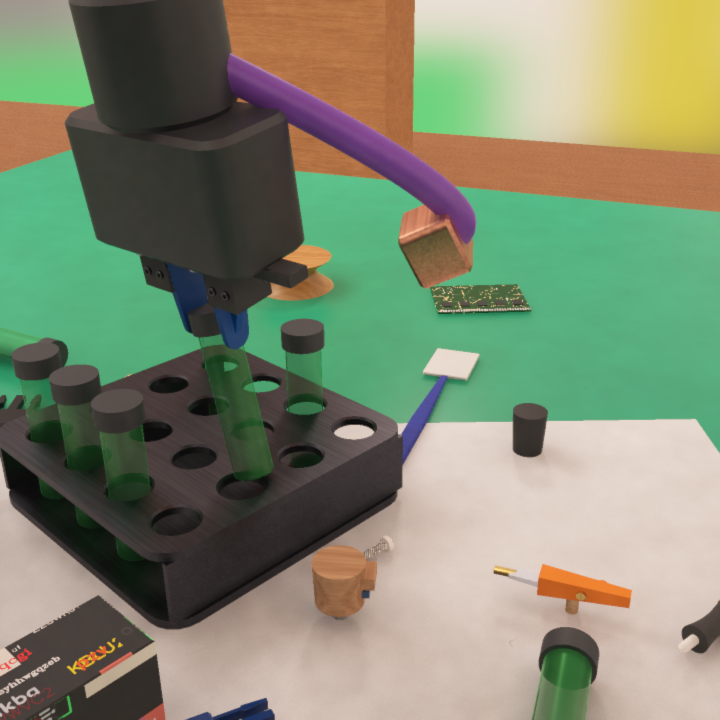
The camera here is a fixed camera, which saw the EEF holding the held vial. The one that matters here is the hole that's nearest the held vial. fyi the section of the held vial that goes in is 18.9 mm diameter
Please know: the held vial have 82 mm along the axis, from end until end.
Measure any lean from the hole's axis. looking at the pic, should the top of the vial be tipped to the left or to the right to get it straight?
right

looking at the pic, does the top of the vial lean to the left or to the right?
left

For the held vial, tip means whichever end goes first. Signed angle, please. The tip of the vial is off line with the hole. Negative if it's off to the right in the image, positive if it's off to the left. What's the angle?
-9.4°

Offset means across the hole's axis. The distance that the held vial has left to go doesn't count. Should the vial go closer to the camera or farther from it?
Closer

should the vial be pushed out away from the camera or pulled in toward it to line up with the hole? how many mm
pulled in toward the camera, 6.2 mm

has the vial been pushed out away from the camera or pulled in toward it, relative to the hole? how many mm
pushed out away from the camera, 6.2 mm

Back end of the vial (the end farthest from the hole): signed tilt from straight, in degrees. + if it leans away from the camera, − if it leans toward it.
10.4°

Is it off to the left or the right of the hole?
right
